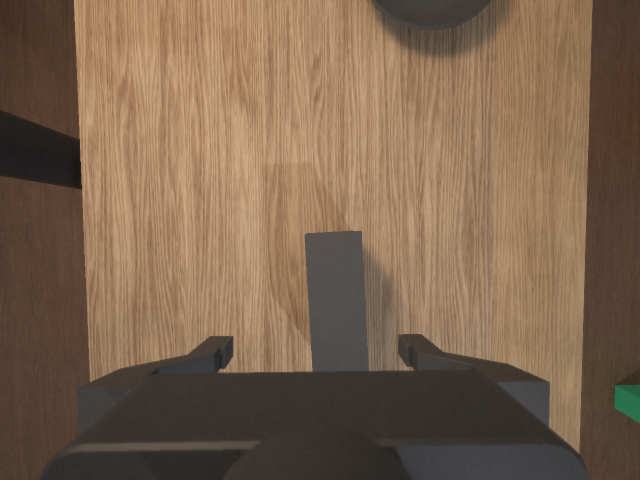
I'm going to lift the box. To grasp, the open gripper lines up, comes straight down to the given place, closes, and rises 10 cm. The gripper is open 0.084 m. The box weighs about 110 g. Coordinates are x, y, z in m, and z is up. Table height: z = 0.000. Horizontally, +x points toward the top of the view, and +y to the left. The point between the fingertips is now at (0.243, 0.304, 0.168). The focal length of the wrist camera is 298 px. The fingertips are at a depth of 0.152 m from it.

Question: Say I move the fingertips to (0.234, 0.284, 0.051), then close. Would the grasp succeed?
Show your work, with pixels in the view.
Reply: Open fingertips: (291, 304) and (383, 303)
Their height above the table: 0.051 m
Way in: clear.
The fingers overlap it by 0.018 m from their tips.
Width at the pads: 0.048 m
Once gripped, the pads press on it head-on.
Weight: about 110 g
Center of mass: (334, 298), 0.001 m horizontally from the middle of where it's gripped
The pads can hold that.
Answer: Yes
